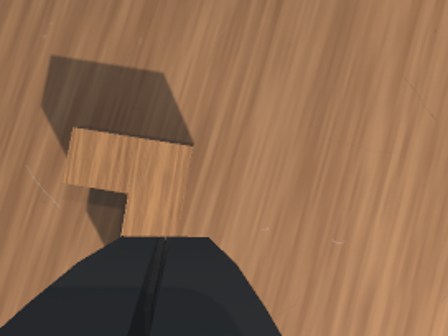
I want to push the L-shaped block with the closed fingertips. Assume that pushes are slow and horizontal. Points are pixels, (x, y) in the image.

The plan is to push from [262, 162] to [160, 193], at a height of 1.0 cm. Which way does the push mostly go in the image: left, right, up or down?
left

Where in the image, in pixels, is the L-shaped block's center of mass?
[140, 197]

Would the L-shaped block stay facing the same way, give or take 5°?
Yes
